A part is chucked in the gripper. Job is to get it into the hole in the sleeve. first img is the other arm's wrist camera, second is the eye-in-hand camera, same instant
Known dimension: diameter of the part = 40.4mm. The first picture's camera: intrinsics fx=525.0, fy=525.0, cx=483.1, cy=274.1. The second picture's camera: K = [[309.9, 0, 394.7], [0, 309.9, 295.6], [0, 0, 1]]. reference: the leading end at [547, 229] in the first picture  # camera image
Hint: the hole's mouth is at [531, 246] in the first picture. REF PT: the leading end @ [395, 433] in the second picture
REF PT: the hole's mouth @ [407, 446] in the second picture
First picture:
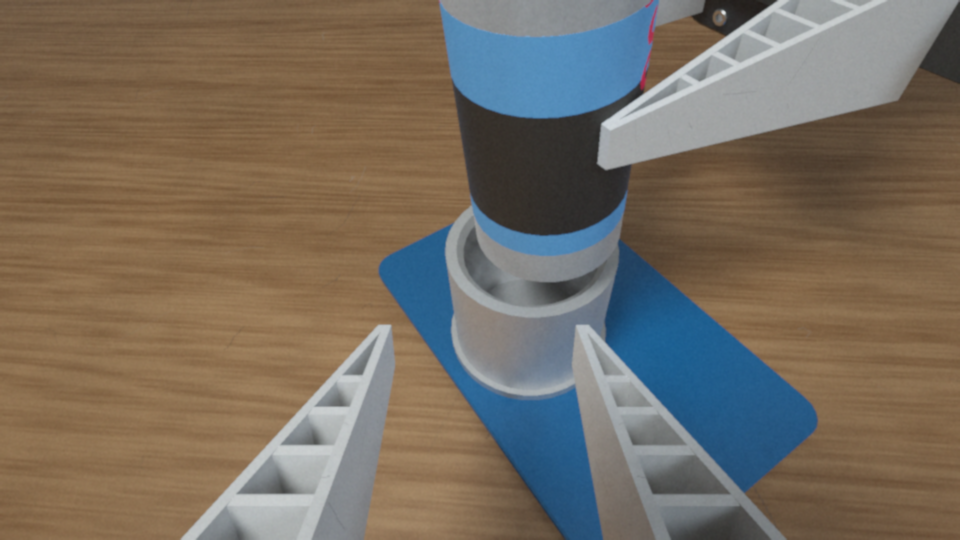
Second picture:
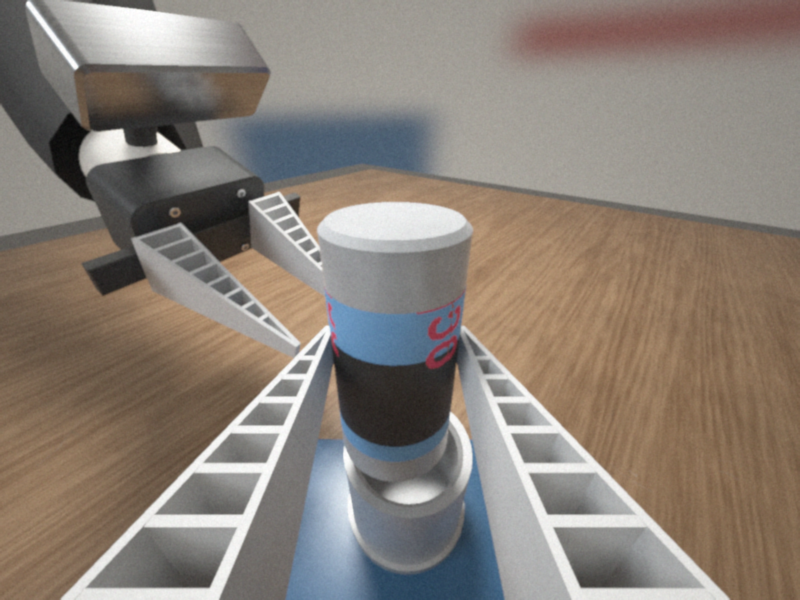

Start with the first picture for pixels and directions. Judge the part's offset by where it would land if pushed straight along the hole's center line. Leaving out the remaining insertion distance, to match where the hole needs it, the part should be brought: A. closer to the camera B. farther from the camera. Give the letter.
B
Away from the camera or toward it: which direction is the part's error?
Toward the camera.
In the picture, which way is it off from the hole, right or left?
right
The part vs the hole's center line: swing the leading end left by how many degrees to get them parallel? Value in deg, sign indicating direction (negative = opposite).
+3
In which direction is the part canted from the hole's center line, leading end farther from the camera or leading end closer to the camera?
Farther
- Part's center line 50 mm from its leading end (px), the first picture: [547, 70]
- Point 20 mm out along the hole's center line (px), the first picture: [533, 197]
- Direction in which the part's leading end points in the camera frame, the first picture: [0.10, 0.60, 0.79]
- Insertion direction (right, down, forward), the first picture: [0.04, 0.63, 0.78]
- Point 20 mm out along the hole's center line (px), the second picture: [408, 415]
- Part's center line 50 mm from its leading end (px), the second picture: [395, 329]
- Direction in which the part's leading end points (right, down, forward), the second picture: [0.00, 0.87, 0.48]
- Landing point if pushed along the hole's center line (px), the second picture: [395, 449]
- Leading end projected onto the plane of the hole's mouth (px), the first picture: [545, 254]
